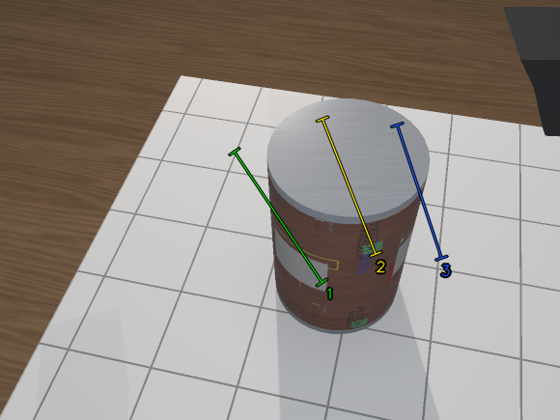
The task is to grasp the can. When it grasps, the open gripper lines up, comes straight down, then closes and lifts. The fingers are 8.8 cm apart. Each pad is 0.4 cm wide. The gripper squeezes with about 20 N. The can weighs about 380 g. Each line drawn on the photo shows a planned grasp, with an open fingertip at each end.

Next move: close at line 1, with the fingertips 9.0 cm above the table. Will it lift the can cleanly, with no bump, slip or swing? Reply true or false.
false
